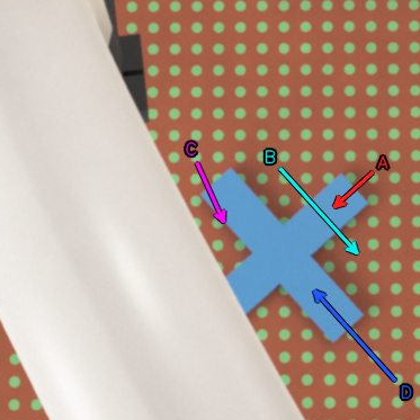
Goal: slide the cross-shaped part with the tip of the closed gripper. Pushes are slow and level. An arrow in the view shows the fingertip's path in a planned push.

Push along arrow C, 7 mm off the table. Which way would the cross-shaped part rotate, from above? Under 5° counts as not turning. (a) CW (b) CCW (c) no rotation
b
